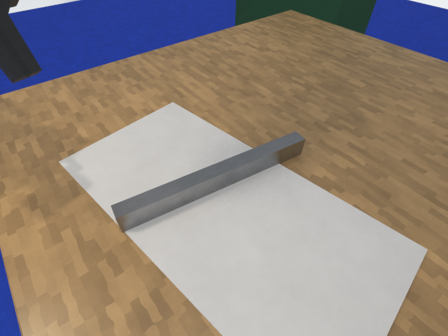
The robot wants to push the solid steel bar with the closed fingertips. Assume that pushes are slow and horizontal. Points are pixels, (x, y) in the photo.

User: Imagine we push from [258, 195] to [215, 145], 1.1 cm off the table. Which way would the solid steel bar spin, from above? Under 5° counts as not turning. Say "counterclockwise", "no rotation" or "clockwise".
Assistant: counterclockwise
